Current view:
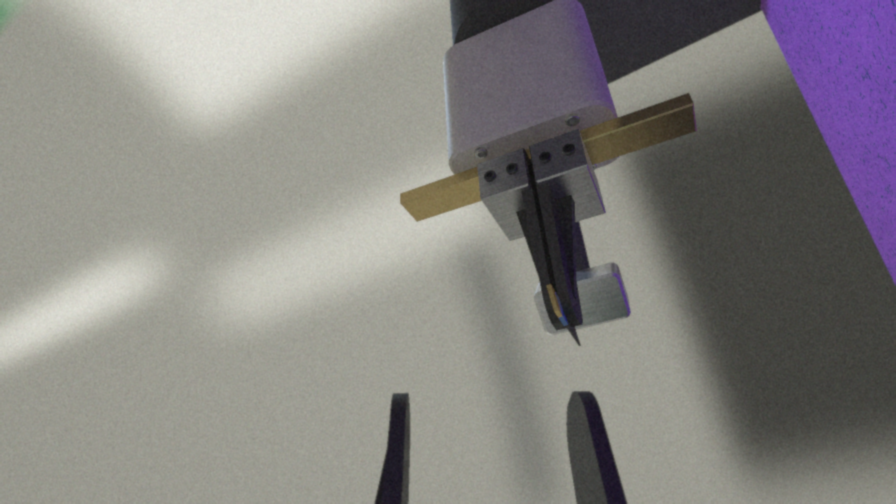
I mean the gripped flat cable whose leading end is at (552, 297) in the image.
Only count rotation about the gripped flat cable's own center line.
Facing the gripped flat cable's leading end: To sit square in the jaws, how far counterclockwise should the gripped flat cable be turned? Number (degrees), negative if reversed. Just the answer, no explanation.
-7

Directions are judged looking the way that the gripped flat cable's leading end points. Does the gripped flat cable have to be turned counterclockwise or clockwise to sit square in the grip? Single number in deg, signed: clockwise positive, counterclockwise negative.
-7

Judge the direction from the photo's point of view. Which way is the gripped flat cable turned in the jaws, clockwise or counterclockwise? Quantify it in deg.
7° counterclockwise
